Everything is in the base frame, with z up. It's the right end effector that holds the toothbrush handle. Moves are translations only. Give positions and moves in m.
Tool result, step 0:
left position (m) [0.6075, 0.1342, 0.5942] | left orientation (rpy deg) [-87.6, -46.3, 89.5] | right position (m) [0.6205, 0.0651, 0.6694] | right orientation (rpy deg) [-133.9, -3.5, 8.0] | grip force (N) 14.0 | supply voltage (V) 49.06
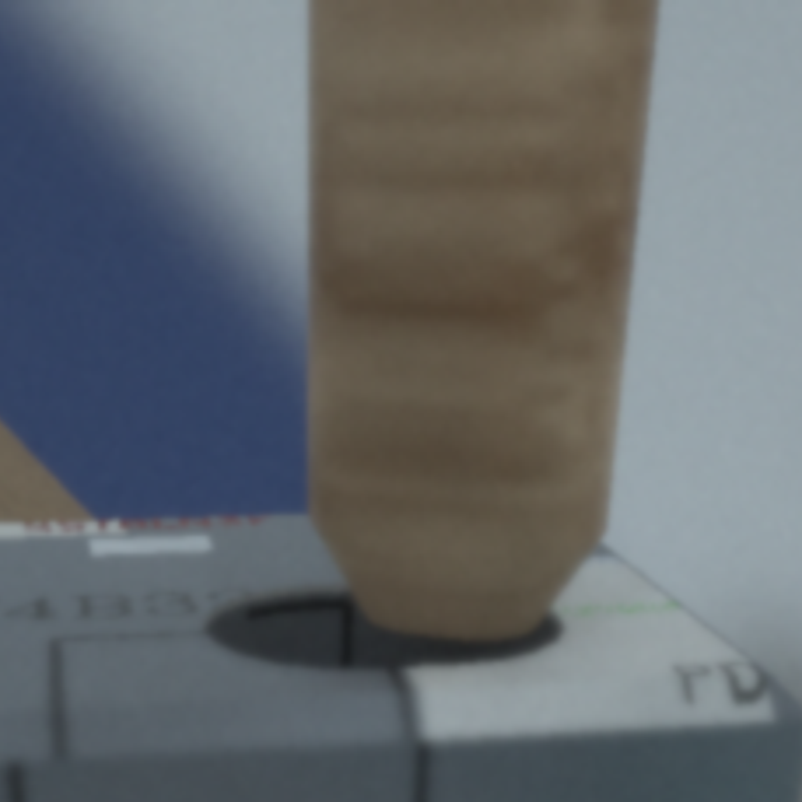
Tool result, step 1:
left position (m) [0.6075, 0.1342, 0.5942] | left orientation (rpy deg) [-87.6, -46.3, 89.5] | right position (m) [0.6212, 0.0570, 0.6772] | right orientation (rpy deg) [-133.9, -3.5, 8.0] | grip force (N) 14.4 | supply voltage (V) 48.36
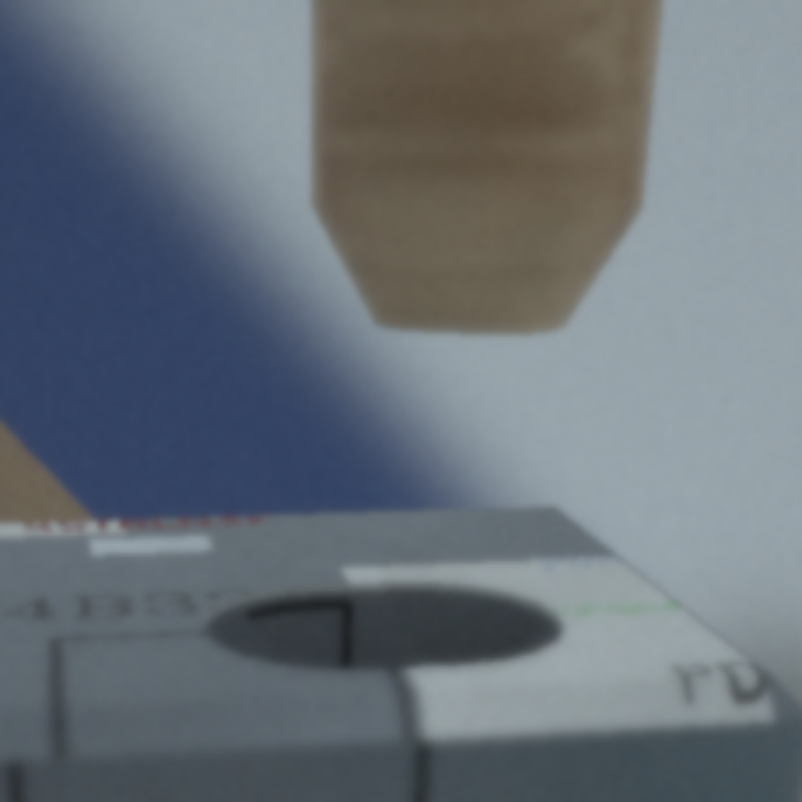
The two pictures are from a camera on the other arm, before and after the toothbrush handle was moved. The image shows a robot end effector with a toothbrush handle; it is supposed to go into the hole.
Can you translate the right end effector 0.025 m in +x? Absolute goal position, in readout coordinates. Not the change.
[0.6462, 0.0570, 0.6772]
